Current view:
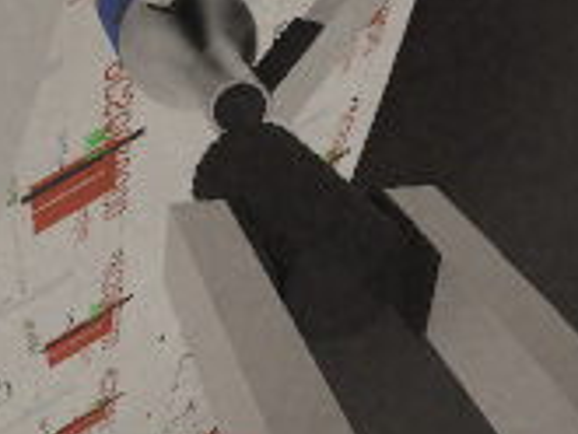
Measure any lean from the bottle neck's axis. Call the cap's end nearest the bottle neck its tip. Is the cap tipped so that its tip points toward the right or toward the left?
Its tip points toward the left.
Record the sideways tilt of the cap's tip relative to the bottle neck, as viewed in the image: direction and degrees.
Left, 9.5°
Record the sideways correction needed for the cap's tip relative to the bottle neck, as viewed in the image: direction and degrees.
Right, 9.5°
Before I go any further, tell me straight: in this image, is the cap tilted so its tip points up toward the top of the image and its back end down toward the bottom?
Yes
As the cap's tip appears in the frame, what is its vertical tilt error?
Tip tilted up
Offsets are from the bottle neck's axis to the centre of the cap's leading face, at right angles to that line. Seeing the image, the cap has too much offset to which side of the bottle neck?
The left
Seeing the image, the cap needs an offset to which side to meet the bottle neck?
The right
